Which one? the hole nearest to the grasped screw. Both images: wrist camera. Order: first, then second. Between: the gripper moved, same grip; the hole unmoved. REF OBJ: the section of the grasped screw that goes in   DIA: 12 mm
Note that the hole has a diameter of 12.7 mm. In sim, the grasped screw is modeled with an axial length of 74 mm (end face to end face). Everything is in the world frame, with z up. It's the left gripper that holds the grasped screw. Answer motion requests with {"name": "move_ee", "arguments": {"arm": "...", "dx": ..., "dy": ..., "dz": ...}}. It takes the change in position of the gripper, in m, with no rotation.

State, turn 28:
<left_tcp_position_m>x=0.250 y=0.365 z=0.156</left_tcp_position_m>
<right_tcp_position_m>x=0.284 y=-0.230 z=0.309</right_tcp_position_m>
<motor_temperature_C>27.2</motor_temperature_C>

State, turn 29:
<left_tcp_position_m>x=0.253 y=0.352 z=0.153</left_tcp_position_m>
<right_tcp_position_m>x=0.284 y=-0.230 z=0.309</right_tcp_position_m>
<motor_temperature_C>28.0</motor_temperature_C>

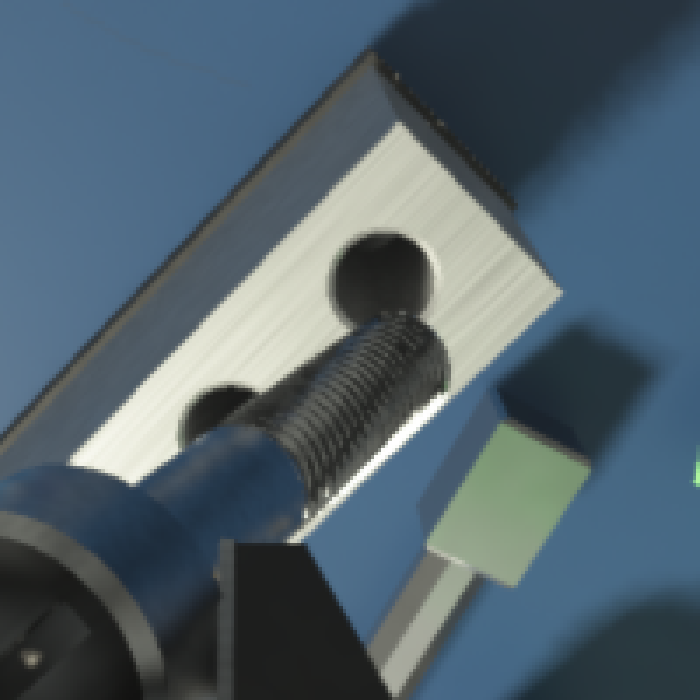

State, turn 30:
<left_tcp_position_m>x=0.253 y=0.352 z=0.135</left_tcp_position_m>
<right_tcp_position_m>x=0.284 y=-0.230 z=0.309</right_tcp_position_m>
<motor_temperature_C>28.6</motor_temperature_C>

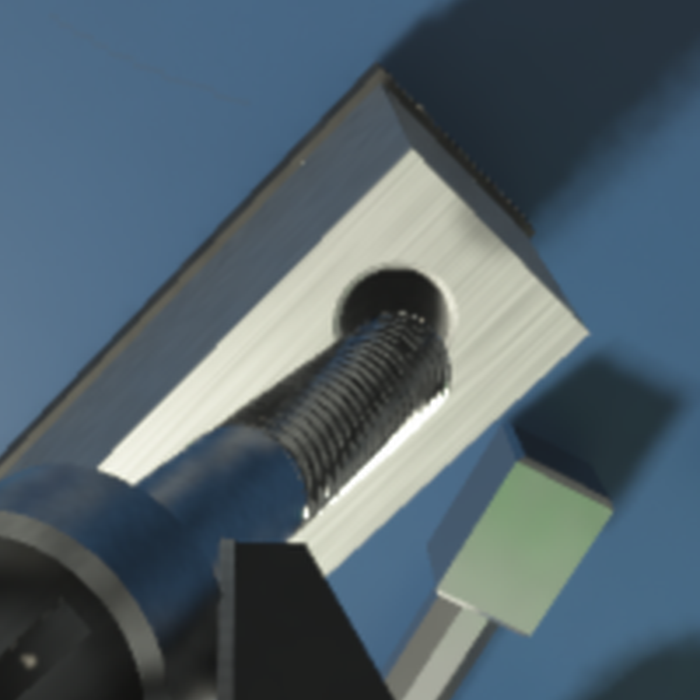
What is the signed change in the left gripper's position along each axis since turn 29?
x=0.000 y=0.000 z=-0.018
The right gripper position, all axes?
x=0.284 y=-0.230 z=0.309
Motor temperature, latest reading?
28.6 C
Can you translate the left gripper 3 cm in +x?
{"name": "move_ee", "arguments": {"arm": "left", "dx": 0.030, "dy": 0.000, "dz": 0.000}}
